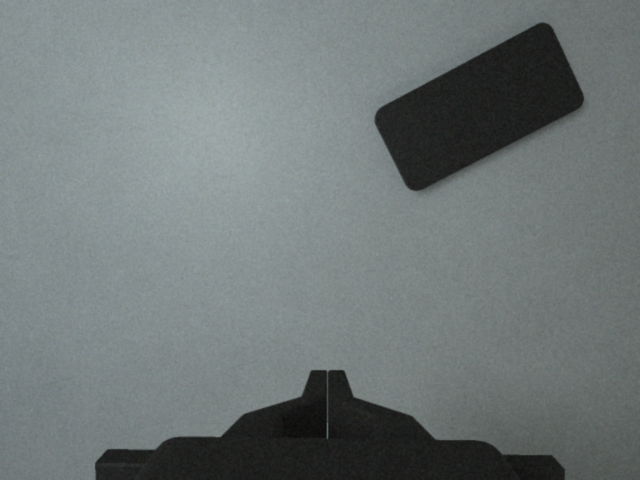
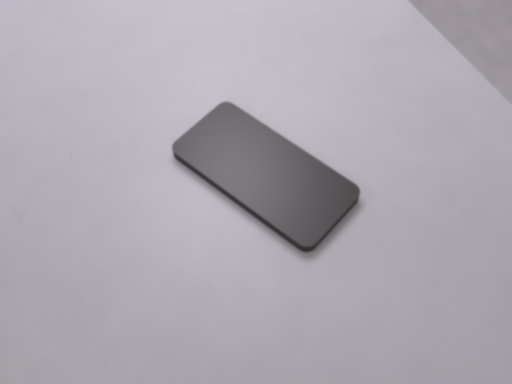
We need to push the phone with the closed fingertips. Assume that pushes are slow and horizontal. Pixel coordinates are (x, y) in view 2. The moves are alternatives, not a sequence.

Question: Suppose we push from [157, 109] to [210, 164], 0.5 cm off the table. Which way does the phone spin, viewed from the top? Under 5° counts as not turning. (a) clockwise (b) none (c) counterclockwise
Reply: c

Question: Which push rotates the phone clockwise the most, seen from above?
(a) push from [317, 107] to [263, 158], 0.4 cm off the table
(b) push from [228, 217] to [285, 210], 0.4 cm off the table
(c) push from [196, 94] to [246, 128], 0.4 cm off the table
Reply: (c)

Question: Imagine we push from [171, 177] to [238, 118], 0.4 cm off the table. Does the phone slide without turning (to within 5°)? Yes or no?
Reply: No

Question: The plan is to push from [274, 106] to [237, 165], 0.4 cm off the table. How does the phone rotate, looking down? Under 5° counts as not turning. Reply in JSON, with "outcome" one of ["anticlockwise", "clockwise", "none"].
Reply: {"outcome": "anticlockwise"}

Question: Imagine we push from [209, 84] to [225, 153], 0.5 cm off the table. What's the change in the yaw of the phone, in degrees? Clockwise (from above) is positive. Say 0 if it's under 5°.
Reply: -10

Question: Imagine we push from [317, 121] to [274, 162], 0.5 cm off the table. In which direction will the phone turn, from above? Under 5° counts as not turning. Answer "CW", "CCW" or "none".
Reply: none

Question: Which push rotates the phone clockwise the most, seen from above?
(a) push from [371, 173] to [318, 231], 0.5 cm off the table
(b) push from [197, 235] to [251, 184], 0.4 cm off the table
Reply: (a)

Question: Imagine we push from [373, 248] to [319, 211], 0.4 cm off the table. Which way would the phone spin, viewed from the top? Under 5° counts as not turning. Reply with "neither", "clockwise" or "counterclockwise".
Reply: neither

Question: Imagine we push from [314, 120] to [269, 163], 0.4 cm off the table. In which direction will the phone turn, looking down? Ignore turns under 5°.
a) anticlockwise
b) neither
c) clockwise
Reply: b

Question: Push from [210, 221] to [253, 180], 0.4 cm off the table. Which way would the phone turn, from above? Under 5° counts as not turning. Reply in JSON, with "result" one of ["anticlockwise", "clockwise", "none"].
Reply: {"result": "none"}
